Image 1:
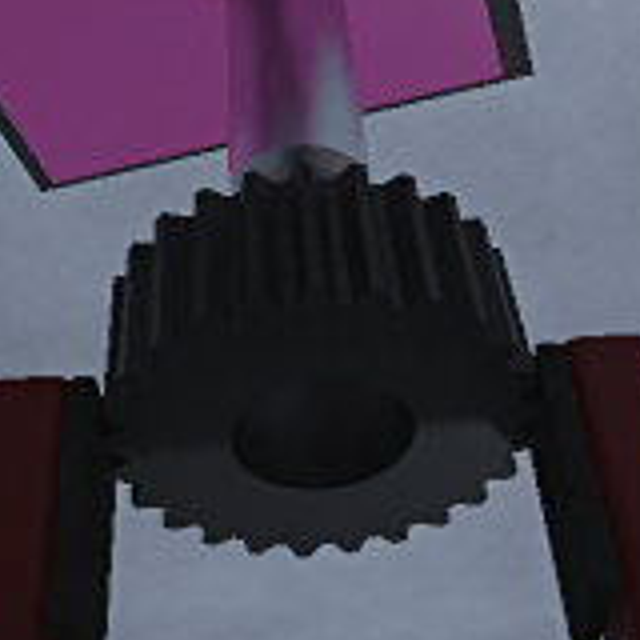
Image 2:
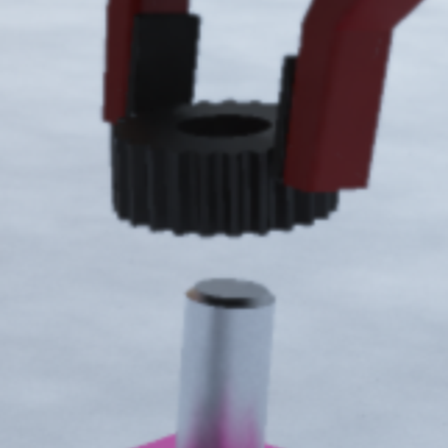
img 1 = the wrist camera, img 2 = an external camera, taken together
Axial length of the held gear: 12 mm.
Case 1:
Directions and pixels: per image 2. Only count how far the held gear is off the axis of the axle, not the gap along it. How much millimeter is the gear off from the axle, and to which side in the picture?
2 mm to the left
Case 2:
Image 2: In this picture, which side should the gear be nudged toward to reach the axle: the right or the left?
It should be nudged toward the right.
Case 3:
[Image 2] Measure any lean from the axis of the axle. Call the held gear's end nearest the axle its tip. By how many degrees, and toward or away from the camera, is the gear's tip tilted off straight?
2.9 degrees, away from the camera.
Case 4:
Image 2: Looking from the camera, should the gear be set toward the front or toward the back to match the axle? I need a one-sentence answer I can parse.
It should be set toward the back.
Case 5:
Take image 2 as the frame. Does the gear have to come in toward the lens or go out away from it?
out
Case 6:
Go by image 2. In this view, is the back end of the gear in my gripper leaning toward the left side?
Yes
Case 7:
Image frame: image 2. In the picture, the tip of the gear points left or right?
right
